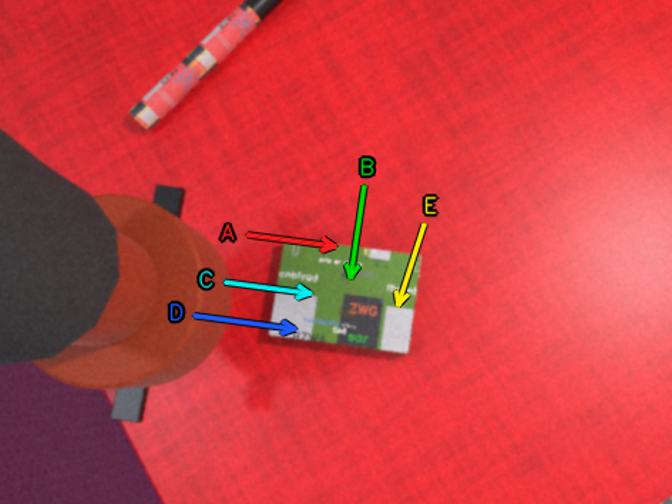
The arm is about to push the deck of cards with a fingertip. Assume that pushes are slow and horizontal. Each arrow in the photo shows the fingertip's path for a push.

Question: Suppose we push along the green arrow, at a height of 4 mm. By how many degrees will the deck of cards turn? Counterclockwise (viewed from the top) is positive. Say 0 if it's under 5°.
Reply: 0
